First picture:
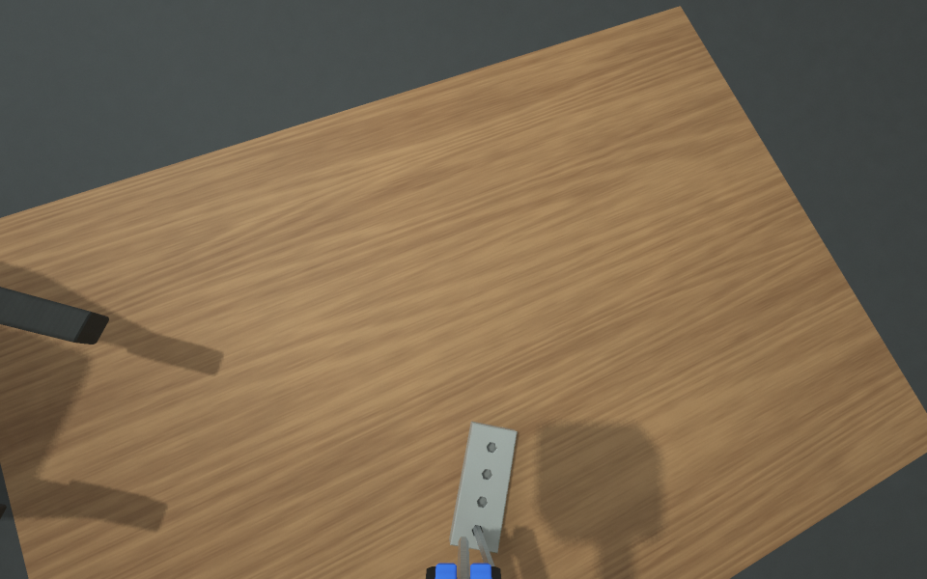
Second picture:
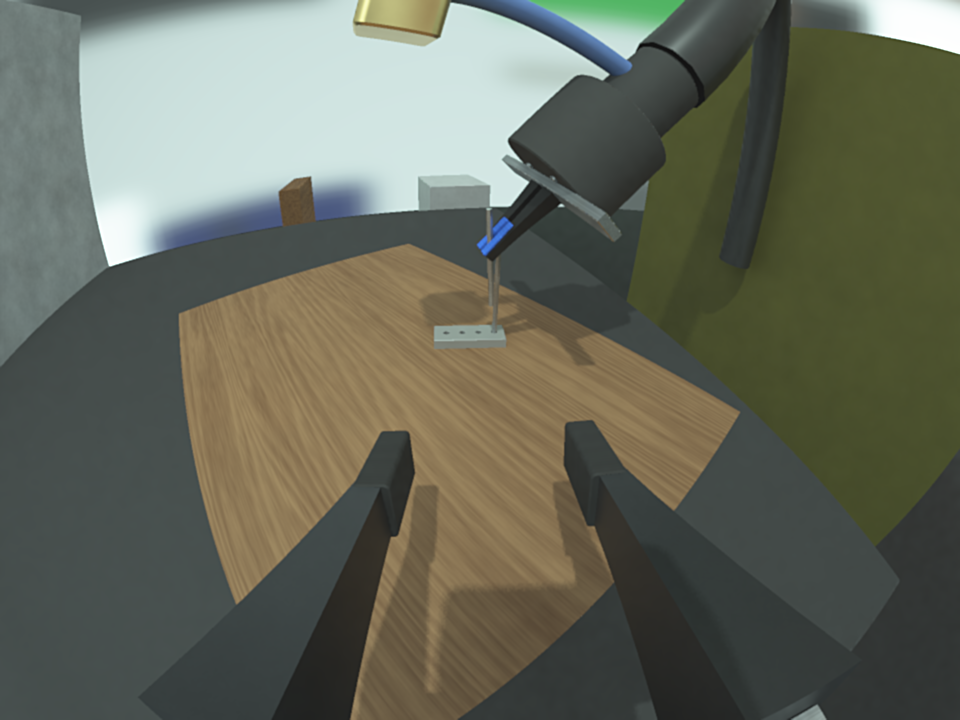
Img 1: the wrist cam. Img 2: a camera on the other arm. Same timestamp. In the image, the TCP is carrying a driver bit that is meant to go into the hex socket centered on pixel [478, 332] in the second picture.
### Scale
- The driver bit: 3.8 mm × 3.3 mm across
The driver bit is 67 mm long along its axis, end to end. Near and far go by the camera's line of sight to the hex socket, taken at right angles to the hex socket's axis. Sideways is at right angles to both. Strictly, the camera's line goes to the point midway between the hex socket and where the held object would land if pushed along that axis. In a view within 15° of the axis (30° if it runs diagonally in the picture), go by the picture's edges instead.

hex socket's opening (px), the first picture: (482, 502)
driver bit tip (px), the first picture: (463, 541)
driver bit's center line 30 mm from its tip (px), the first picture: (463, 573)
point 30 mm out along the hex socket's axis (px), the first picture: (494, 529)
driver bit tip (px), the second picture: (491, 305)
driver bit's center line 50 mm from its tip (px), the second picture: (489, 235)
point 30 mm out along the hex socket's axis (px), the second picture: (479, 293)
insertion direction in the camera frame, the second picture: [-0.03, 0.83, 0.56]
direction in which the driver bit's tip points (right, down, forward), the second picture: [0.03, 0.75, 0.66]
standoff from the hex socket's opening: 26 mm
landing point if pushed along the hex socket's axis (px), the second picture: (489, 338)
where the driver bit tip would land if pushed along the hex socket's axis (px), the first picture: (457, 516)

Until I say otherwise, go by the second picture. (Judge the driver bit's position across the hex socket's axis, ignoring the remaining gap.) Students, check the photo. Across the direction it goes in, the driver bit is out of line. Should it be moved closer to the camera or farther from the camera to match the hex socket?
Farther

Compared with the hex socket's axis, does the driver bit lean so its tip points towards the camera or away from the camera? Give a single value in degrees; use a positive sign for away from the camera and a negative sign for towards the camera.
7

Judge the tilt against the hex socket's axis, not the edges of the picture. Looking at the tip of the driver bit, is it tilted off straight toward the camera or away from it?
Away

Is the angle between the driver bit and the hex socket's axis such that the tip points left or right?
right

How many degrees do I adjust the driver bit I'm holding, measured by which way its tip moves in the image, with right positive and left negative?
-3°

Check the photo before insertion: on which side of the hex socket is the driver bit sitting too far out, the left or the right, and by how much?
The right, 8 mm

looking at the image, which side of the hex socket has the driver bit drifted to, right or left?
right

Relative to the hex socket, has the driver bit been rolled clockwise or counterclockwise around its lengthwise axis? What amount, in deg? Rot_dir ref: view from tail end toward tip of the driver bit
Hard to tell from this view: somewhere between 5 degrees counterclockwise and 33 degrees counterclockwise. A closer look or another angle would help.

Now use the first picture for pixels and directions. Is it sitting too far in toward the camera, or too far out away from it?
Too far out away from it

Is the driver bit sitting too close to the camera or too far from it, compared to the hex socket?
Too far
